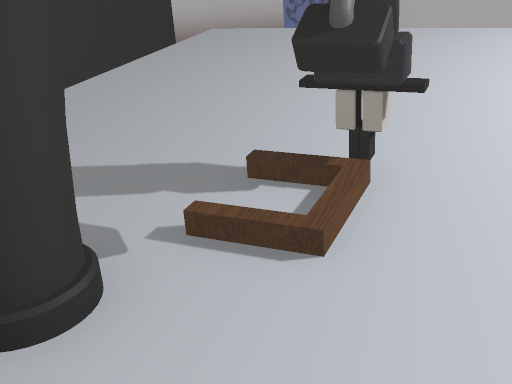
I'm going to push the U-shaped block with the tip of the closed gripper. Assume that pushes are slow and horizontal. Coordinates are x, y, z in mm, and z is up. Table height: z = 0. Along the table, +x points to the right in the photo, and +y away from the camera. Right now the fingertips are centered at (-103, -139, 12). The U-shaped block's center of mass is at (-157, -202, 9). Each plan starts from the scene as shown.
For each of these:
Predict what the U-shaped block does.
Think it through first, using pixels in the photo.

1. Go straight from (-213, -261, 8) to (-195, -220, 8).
Center of mass: (299, 197)
Path: (218, 244) to (247, 213)
Looking along the push, its line passes 27 mm left of the center of mass.
Pushing on the left turns it clockwise.
Answer: It slides, and turns clockwise by about 5° (seen from above).

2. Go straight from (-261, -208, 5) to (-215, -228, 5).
Center of mass: (299, 197)
Path: (155, 214) to (218, 224)
Looking along the push, its line passes 47 mm right of the center of mass.
Pushing on the right turns it counterclockwise.
Answer: It slides, and turns counterclockwise by about 15° (seen from above).

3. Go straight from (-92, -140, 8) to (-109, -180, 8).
Center of mass: (299, 197)
Path: (375, 161) to (362, 182)
Looking along the push, its line passes 35 mm left of the center of mass.
Pushing on the left turns it clockwise.
Answer: It slides, and turns clockwise by about 5° (seen from above).
